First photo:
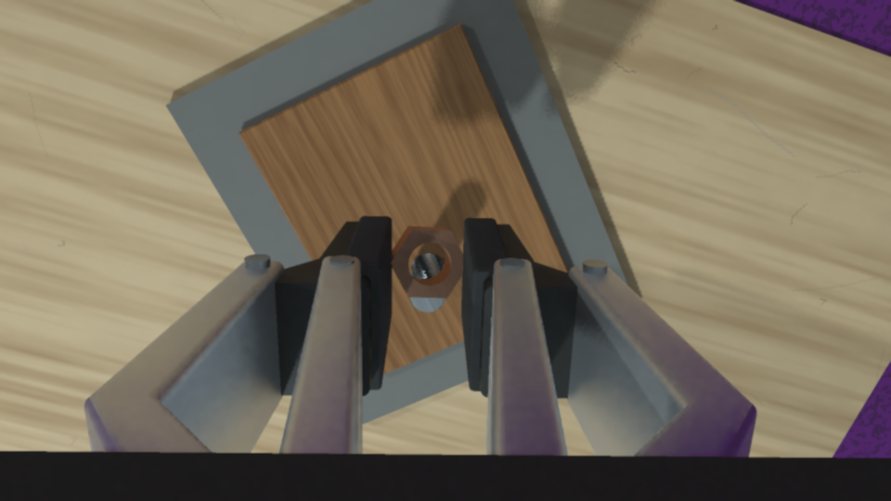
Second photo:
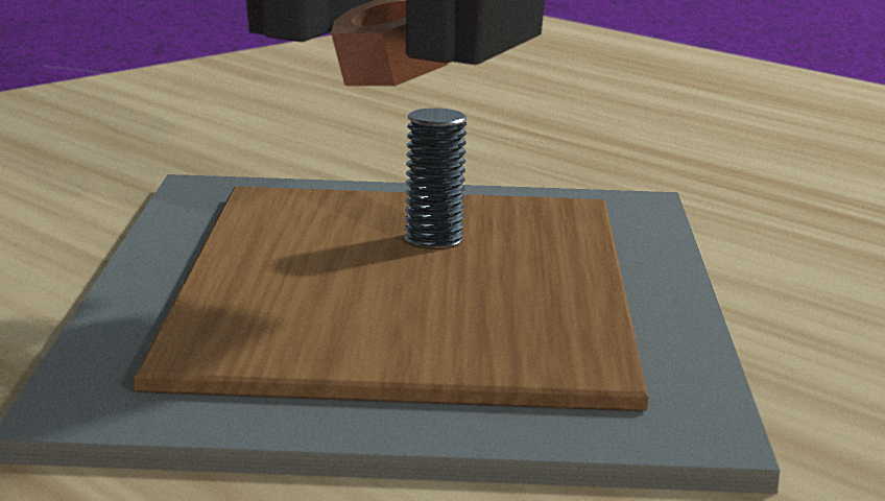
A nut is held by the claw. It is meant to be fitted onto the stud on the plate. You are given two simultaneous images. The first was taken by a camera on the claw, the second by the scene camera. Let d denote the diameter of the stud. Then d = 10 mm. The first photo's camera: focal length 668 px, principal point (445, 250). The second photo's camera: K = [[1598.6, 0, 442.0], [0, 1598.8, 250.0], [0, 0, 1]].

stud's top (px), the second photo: (437, 114)
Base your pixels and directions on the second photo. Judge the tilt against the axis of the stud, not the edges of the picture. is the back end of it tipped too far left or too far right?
left
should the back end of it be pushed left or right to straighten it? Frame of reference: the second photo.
right
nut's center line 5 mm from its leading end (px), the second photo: (390, 35)
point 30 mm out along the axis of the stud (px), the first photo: (426, 349)
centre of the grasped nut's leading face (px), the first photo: (424, 259)
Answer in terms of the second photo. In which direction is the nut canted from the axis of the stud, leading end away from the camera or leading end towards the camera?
away
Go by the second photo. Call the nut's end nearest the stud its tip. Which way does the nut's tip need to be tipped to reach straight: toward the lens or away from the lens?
Toward the lens, by 6°.
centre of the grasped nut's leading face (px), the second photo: (398, 65)
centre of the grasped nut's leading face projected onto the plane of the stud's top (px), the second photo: (396, 135)
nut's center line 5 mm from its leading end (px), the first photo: (427, 262)
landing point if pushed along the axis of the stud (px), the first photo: (424, 244)
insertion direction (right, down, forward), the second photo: [-0.03, 0.94, 0.33]
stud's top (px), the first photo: (427, 296)
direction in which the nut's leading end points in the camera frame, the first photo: [-0.19, -0.13, 0.97]
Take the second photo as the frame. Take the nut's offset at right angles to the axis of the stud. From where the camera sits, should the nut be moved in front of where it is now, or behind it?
behind
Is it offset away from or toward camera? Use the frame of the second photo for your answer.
Toward
